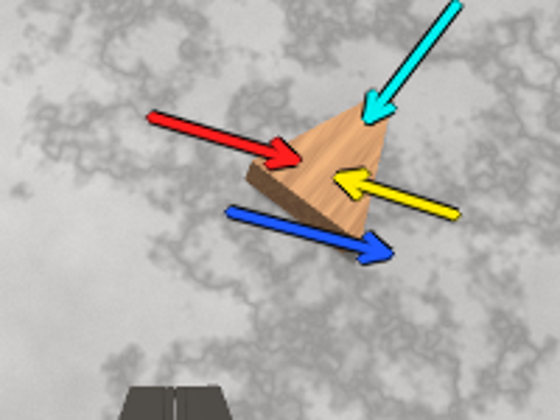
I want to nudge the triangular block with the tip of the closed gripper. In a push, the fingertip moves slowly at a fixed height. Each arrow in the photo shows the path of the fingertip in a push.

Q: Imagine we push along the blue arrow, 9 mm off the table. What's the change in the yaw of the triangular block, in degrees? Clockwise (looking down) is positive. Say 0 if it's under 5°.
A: -21
